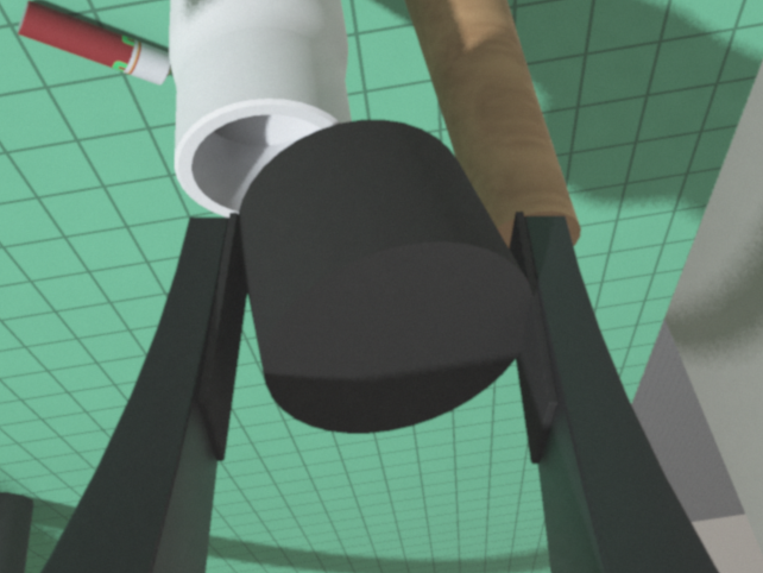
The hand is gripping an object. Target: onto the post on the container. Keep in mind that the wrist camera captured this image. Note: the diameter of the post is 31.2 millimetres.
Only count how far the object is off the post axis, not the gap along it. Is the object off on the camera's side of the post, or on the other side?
the camera's side

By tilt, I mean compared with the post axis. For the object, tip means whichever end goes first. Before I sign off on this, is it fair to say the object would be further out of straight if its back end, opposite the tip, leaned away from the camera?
No

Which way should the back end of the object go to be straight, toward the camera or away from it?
Away from the camera, by 11°.

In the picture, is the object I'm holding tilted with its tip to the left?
Yes

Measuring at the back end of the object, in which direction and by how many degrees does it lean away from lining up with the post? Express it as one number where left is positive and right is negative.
-7°

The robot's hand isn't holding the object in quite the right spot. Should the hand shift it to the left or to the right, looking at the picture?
It should shift it to the left.

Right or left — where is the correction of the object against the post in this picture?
Left
